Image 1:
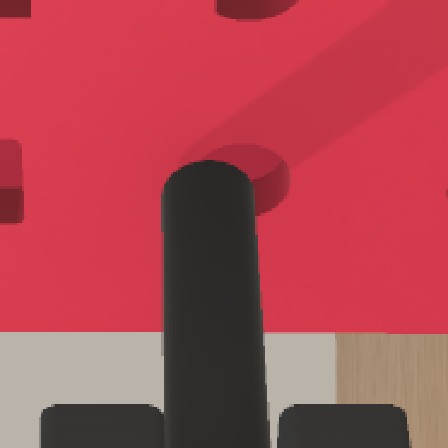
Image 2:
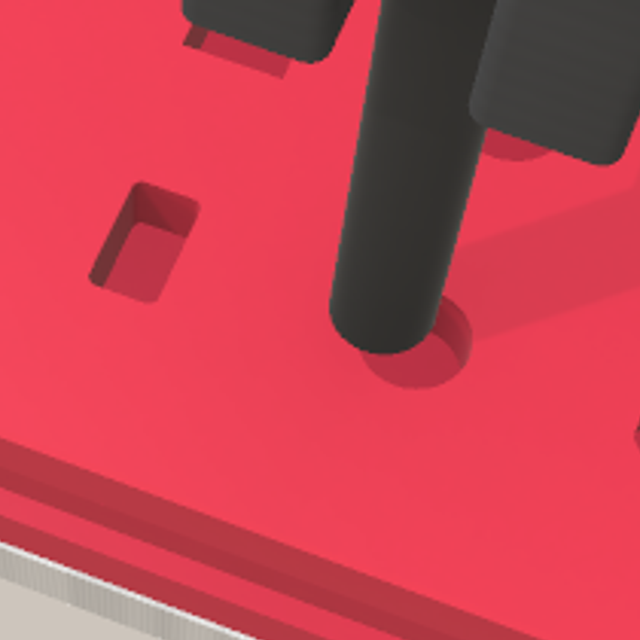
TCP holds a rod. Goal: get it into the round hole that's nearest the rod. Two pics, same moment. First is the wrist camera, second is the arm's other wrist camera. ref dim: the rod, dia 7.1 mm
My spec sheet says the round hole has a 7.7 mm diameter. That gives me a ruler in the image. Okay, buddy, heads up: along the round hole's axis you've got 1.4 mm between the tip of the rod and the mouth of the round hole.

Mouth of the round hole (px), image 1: [240, 181]
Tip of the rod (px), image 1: [207, 192]
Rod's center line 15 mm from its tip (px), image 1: [213, 332]
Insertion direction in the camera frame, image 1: [0.08, -0.68, 0.72]
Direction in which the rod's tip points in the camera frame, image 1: [0.08, -0.68, 0.73]
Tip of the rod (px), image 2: [382, 311]
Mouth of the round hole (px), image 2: [414, 338]
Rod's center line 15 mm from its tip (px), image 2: [417, 151]
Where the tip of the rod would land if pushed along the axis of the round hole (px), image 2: [379, 323]
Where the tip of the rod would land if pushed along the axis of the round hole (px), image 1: [207, 180]
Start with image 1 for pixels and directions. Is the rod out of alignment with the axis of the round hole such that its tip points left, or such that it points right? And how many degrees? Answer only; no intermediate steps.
0°
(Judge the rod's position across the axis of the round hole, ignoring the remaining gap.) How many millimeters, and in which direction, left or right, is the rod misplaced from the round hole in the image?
3 mm, left
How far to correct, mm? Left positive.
-3 mm
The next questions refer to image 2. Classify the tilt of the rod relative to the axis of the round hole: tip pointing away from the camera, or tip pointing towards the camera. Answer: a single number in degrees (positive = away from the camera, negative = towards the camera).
-1
